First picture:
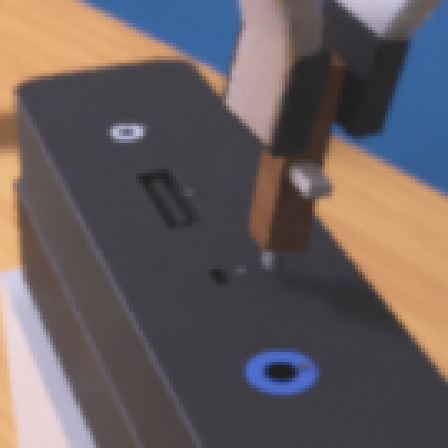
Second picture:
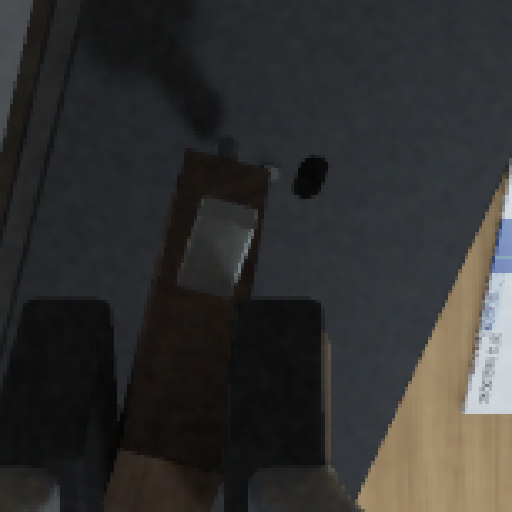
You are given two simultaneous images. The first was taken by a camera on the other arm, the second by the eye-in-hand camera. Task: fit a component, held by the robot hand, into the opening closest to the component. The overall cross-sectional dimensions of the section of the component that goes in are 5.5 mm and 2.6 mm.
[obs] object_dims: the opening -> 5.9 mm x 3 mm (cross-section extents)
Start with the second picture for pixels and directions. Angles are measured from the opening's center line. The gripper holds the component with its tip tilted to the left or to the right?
The tip is tilted to the right.

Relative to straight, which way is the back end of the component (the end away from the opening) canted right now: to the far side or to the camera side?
Camera side

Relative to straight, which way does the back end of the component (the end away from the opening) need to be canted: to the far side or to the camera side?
Far side

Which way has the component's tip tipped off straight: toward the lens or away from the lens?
Away from the lens, by 3°.

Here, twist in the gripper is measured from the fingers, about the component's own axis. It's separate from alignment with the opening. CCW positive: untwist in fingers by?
+16°

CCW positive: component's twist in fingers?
-16°

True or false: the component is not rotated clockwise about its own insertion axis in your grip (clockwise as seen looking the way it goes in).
False

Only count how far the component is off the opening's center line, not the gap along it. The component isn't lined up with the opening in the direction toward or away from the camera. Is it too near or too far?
Too near

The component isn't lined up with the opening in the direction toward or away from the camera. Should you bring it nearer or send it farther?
Farther

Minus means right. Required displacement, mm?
-8 mm

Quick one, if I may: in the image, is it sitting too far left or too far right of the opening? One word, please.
left
